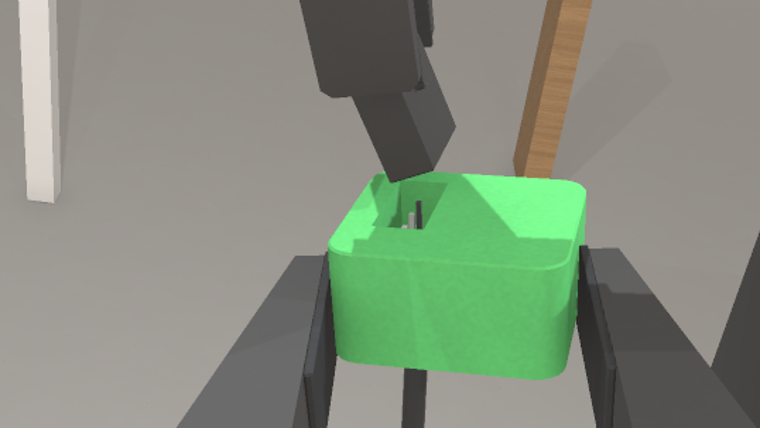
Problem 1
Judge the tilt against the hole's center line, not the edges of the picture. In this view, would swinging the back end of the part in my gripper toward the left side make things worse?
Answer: Yes
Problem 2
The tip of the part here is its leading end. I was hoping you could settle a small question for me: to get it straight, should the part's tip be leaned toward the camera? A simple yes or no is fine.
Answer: No
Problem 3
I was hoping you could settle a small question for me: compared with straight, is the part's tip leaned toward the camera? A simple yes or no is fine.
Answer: Yes
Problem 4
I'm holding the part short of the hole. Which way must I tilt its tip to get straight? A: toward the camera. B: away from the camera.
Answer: B
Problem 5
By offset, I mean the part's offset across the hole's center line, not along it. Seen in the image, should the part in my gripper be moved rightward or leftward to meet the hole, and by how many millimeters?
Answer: Leftward, 2.1 mm
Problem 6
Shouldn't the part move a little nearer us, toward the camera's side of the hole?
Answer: Yes
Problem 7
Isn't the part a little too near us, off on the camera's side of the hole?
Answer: No
